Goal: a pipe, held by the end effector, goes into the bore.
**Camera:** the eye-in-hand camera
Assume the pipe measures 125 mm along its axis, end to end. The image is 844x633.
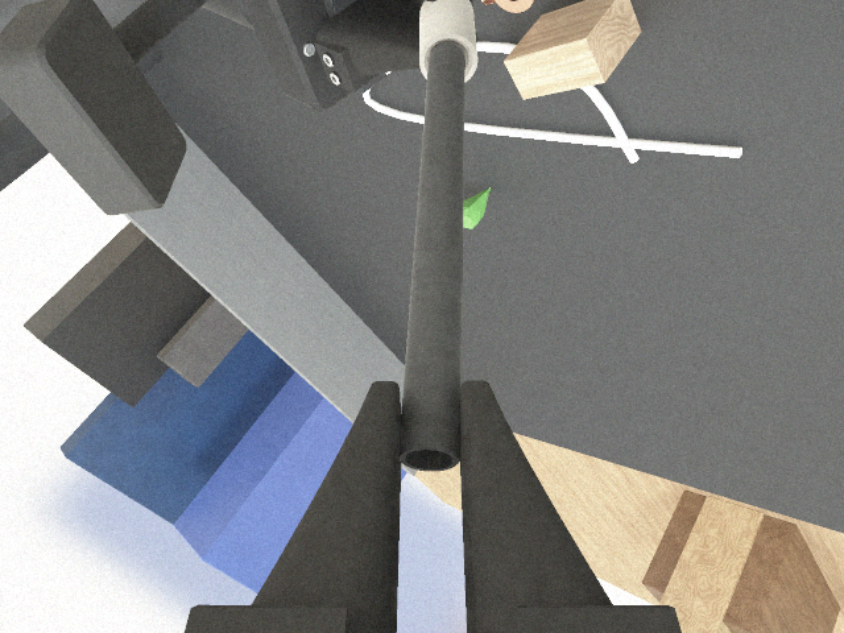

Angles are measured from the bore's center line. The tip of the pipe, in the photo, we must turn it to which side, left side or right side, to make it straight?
left

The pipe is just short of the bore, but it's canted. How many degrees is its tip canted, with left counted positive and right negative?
-3°

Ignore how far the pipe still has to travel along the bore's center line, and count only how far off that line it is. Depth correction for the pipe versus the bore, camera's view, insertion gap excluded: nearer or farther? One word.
farther
